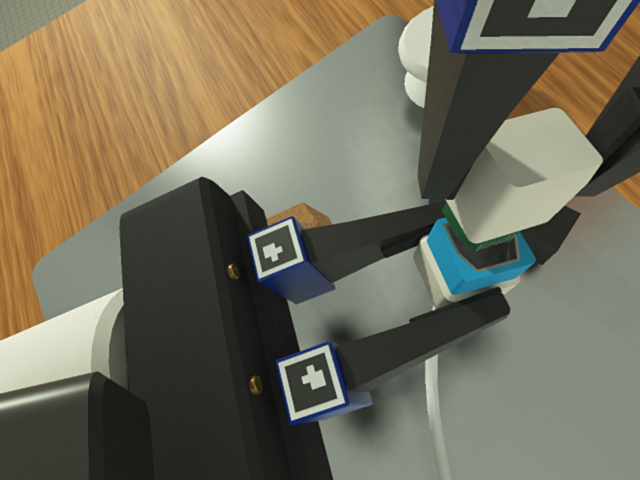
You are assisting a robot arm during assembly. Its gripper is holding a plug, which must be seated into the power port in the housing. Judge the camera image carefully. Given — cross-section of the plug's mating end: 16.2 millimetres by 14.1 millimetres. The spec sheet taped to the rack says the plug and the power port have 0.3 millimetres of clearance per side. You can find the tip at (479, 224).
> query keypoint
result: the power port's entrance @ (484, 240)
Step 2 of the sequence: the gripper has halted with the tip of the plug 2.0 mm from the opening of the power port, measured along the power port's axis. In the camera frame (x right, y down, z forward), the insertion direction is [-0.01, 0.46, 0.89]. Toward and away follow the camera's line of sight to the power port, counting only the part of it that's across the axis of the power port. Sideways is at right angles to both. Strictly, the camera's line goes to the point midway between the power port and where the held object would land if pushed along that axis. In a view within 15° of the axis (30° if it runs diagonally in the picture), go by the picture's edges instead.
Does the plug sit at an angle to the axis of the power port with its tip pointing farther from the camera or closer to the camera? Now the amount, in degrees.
0°
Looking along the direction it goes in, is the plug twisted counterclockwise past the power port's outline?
Yes.
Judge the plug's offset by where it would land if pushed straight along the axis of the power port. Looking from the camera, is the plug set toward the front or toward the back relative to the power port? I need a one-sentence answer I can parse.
It is set toward the back.
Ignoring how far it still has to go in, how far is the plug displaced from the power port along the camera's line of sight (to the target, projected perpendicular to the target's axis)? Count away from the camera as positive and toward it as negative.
+2.2 mm
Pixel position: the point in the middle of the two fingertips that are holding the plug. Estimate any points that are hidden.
(503, 187)
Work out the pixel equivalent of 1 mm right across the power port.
3.8
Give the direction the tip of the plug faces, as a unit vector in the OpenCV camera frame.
[-0.01, 0.46, 0.89]
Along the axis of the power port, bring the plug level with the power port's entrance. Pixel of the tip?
(477, 227)
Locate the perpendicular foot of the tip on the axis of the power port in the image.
(487, 237)
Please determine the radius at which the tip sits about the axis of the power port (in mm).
4.3 mm
